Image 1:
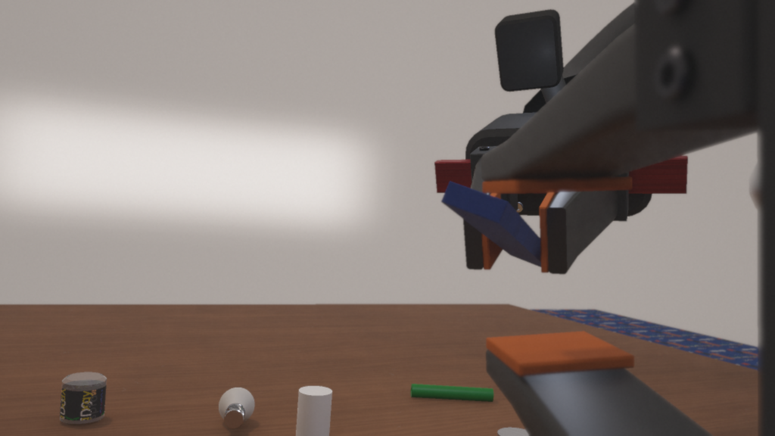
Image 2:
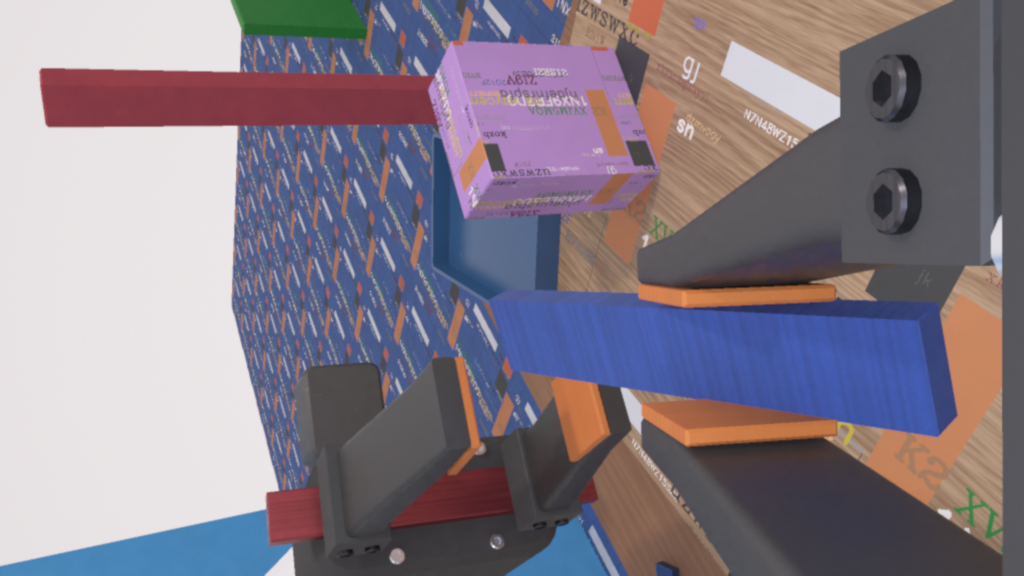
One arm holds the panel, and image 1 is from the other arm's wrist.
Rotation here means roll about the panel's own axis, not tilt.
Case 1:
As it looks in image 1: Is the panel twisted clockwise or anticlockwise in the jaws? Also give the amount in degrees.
19 degrees clockwise
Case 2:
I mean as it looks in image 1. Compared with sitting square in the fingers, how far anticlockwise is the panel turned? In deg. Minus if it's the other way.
-19
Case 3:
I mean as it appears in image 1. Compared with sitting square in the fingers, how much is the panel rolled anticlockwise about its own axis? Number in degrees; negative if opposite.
-19
